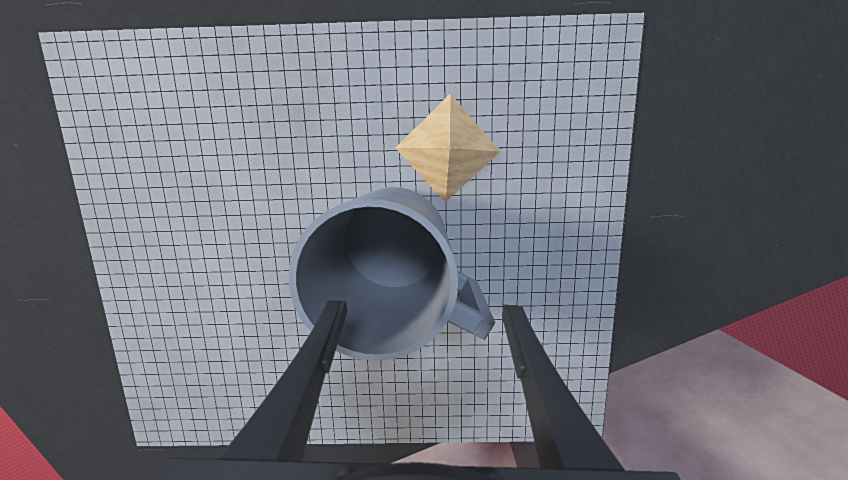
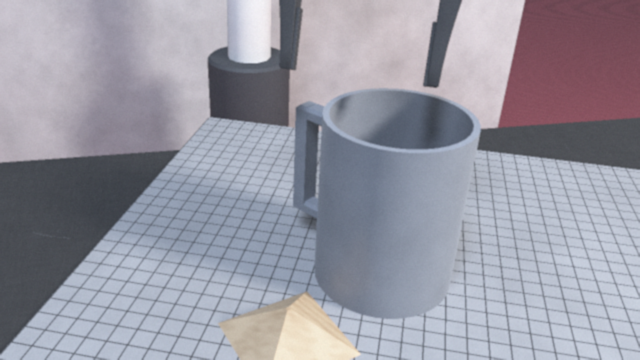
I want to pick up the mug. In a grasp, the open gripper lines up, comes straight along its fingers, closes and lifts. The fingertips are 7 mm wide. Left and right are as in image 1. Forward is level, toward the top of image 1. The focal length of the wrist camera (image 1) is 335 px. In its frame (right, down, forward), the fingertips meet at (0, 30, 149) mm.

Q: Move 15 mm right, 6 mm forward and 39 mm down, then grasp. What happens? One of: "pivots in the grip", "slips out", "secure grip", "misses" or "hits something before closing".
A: secure grip

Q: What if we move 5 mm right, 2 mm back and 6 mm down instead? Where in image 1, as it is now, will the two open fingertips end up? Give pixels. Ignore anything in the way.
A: (361, 305) and (511, 309)

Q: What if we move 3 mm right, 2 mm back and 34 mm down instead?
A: (367, 284) and (493, 287)
